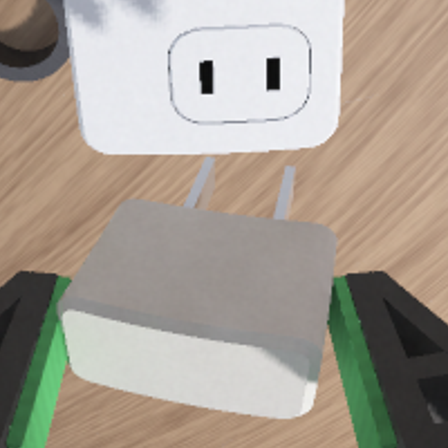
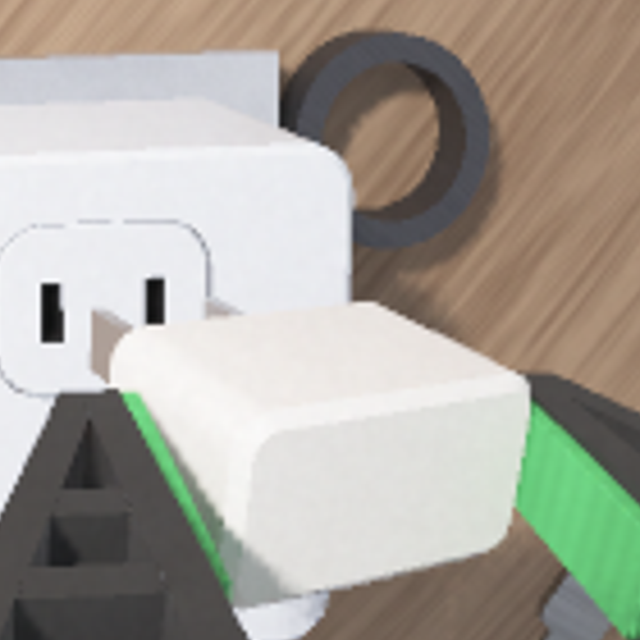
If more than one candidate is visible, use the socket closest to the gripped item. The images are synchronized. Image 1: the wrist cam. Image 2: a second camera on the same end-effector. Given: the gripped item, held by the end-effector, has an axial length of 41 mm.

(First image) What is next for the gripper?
Tilt the gripped item's rear end 14° right and 4° to the far side, pivoting on its tip. Roll it 2° counterclockwise, as seen from its rear end. Shift the gripped item 4.7 mm to the near side. Then slide it straight in.
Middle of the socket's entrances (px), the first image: (240, 76)
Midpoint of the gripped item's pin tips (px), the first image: (249, 176)
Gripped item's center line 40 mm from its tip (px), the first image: (183, 365)
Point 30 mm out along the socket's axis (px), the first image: (251, 171)
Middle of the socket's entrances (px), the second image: (103, 310)
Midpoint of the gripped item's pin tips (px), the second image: (152, 331)
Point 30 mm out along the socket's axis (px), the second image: (162, 390)
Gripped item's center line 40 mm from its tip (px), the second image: (386, 490)
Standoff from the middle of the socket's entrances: 25.4 mm
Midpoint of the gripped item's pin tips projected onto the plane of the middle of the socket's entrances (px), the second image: (103, 272)
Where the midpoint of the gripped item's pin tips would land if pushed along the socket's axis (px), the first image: (240, 96)
